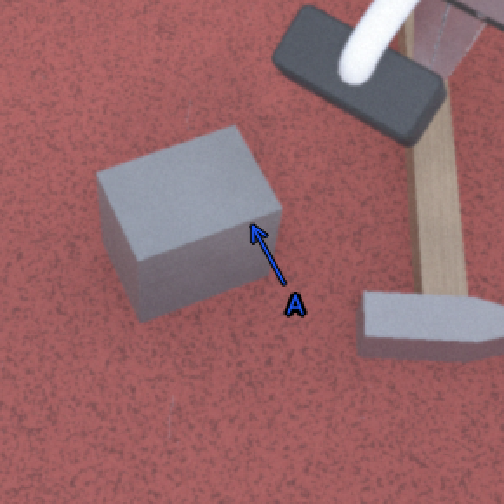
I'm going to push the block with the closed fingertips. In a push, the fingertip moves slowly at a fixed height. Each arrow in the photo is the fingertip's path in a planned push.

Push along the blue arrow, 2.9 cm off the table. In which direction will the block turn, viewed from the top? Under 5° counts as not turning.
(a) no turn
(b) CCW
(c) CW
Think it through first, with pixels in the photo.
The push goes from (283, 283) to (252, 226).
In the photo, it goes mostly up.
The center of mass is at (186, 226). Projected to the push's height, it's at (186, 234).
The push's line passes right of the center of mass.
Pushing up, right of the center of mass, turns it counterclockwise.
Answer: b
